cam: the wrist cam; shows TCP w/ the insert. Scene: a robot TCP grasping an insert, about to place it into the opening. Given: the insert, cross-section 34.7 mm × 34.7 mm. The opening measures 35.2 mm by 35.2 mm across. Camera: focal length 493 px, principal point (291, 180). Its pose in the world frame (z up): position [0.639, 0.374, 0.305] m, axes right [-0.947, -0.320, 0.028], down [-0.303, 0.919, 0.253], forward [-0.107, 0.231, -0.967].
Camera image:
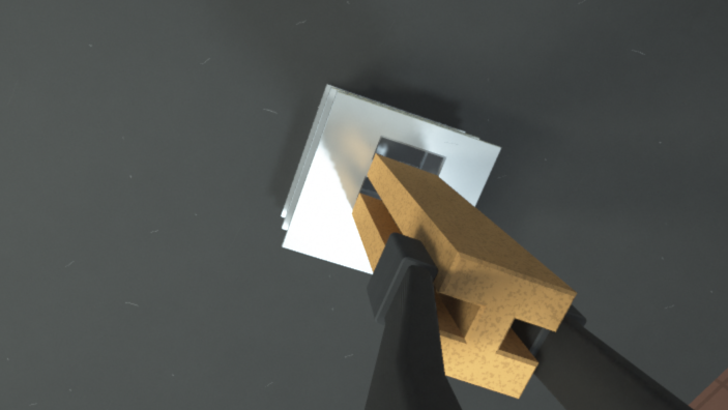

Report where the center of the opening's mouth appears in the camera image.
(401, 178)

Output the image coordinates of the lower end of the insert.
(393, 194)

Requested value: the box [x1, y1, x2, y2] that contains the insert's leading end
[355, 156, 431, 230]

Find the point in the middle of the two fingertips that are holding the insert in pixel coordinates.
(460, 288)

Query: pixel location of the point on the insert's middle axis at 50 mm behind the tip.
(416, 226)

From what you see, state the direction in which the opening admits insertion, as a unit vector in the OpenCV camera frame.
[-0.03, -0.25, 0.97]

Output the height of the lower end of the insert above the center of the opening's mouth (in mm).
2.1 mm

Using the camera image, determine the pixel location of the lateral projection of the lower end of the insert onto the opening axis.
(402, 179)

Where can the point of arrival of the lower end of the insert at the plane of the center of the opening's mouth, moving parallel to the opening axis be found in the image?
(392, 193)

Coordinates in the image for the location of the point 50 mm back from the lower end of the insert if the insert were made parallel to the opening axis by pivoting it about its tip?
(419, 226)

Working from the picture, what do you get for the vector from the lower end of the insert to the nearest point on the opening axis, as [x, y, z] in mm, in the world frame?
[-1.4, -8.7, 0.0]

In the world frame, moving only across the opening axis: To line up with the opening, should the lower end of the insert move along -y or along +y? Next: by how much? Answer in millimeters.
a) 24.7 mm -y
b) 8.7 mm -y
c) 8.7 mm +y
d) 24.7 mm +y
b

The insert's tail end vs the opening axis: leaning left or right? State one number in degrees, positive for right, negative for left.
-2

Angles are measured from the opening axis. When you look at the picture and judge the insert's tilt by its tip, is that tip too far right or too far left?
The tip is too far right.

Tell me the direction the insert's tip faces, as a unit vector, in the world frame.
[-0.03, -0.01, -1.00]

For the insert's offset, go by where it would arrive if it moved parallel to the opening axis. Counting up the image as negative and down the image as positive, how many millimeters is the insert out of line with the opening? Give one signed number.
+7.8 mm

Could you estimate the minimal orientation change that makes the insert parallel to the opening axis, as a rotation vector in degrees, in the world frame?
[0, -2, 0]
